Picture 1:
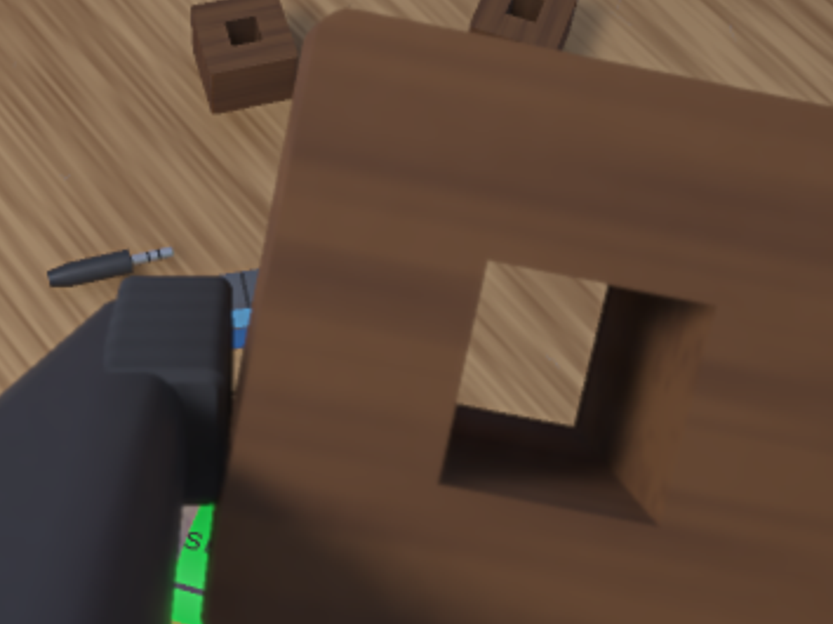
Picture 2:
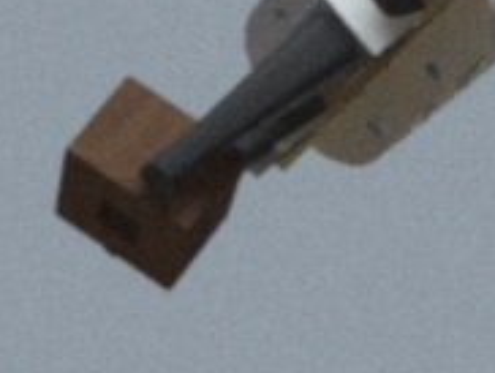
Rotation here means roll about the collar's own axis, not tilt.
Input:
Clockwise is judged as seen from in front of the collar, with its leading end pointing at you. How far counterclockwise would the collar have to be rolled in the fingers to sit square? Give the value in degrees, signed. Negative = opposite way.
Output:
-11.2

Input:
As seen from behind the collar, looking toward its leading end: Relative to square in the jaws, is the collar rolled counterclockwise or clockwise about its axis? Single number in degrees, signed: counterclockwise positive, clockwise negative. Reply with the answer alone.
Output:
-11.2

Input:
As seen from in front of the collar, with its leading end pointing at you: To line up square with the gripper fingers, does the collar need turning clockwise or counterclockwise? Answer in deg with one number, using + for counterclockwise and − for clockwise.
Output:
-11.2

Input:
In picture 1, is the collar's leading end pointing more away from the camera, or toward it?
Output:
Away
